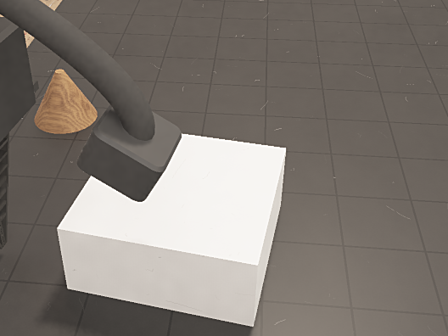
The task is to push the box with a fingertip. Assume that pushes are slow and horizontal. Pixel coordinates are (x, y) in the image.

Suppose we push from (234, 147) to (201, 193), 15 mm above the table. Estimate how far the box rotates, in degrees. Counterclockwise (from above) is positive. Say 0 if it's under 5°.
0

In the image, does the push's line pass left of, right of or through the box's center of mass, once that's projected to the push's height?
Through it

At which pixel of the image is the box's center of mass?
(181, 215)

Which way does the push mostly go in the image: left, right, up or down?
down
